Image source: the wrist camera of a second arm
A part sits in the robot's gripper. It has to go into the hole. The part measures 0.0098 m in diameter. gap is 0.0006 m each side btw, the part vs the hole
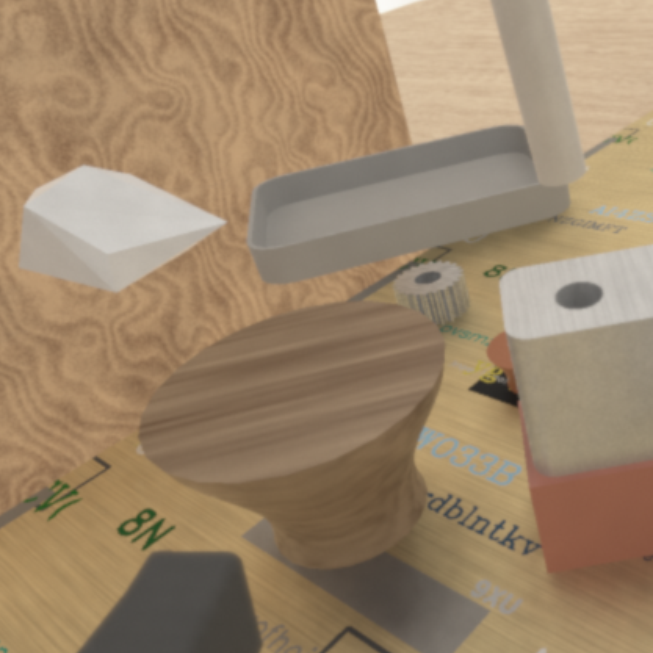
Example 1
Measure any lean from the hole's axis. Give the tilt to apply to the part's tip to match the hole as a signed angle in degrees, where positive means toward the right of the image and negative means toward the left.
-6.1°

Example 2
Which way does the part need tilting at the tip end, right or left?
Left
